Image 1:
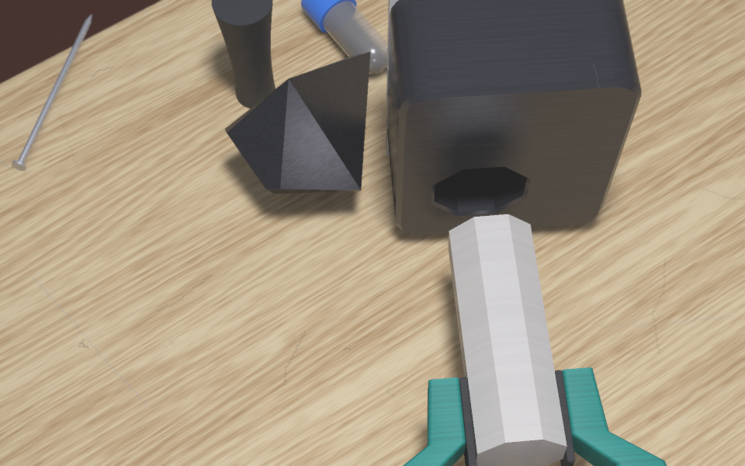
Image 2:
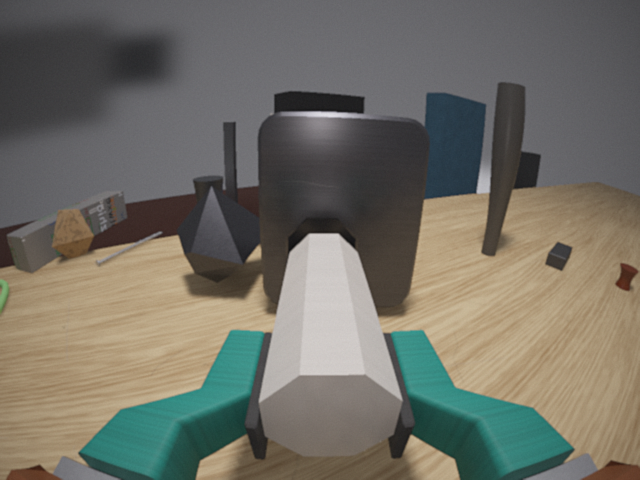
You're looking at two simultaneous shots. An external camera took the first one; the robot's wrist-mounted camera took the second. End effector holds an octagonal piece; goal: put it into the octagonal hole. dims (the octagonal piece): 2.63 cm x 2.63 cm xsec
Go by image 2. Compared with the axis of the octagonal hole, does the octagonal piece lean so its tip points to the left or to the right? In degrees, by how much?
0°
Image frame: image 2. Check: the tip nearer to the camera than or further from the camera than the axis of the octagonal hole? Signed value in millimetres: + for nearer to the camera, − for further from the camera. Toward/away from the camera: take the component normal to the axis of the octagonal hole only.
2
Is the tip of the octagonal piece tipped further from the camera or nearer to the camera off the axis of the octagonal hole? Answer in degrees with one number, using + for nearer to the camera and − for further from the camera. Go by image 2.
-3
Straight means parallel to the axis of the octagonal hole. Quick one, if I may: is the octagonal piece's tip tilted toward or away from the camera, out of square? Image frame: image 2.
Away
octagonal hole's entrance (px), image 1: [480, 192]
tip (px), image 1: [488, 236]
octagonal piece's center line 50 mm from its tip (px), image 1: [509, 377]
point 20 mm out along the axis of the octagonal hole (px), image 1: [487, 245]
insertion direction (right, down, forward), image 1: [-0.07, -0.89, 0.45]
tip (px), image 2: [323, 265]
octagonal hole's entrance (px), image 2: [321, 252]
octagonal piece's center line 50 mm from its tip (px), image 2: [327, 344]
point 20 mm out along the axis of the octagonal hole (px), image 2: [321, 272]
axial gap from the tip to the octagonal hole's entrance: 17 mm
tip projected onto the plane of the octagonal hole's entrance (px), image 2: [323, 248]
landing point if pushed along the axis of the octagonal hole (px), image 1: [482, 189]
